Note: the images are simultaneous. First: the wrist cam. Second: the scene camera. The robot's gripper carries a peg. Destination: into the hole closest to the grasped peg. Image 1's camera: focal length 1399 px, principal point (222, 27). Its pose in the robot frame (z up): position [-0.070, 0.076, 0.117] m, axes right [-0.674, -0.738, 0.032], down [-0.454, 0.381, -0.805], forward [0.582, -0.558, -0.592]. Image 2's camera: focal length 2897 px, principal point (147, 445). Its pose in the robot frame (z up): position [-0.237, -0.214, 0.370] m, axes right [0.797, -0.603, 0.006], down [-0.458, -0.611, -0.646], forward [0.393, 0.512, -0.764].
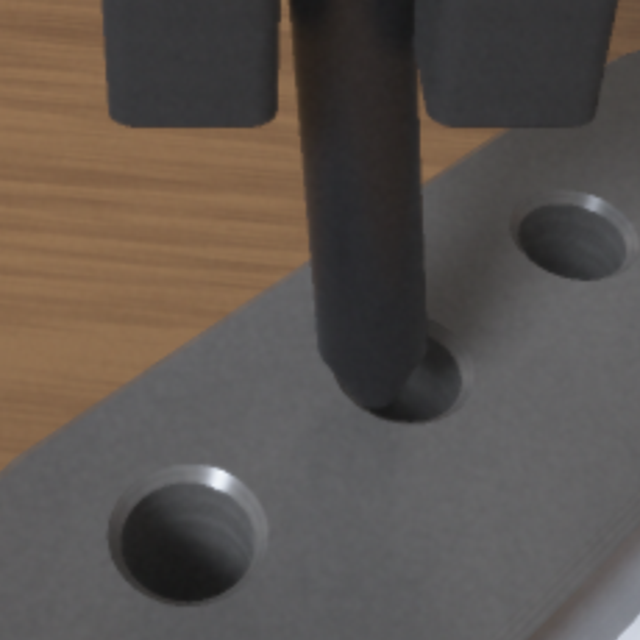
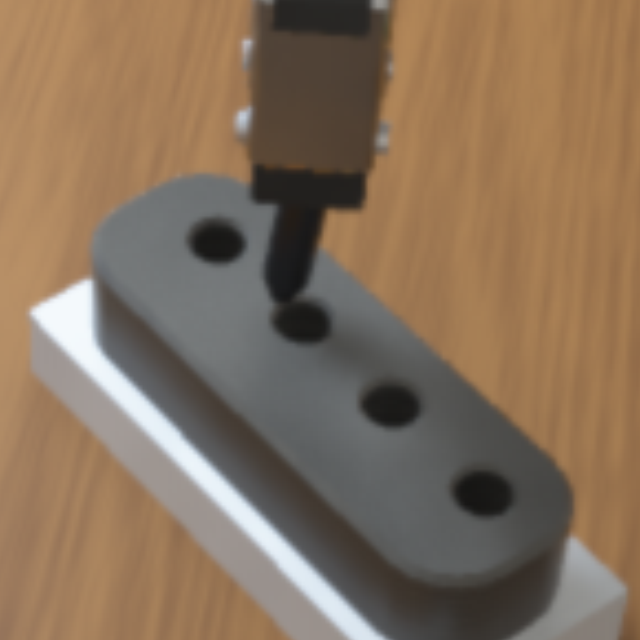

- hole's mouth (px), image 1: (403, 365)
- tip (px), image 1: (375, 392)
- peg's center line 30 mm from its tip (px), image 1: (353, 30)
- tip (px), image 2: (280, 298)
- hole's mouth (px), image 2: (303, 319)
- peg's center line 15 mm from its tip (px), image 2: (298, 224)
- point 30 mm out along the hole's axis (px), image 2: (312, 182)
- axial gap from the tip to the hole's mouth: 1.6 mm
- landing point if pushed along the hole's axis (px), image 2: (280, 305)
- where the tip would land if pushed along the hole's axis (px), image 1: (373, 406)
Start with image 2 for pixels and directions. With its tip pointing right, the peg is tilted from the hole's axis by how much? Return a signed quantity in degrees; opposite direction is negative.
-8
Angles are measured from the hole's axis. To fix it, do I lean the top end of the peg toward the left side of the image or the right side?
Left side
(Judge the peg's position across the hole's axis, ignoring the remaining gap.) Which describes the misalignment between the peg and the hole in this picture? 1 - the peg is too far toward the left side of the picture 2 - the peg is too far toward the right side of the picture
1
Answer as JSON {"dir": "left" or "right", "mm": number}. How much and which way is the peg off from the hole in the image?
{"dir": "left", "mm": 3.8}
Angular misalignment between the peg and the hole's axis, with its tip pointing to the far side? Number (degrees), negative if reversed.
-7
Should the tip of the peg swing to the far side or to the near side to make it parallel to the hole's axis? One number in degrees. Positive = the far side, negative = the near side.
7
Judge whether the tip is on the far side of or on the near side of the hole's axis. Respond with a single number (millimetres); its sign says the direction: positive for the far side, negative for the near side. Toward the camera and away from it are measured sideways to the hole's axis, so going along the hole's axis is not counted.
2.6
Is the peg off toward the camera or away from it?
away
